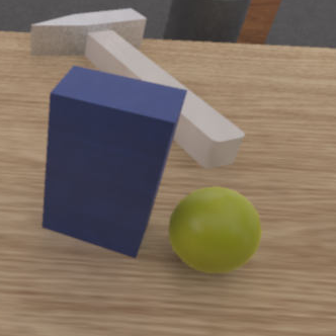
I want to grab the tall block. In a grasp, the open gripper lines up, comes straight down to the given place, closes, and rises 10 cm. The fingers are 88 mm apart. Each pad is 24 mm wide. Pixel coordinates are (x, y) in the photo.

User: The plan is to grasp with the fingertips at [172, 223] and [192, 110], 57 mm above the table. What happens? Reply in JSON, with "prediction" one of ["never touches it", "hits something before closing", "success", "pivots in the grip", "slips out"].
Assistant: {"prediction": "success"}
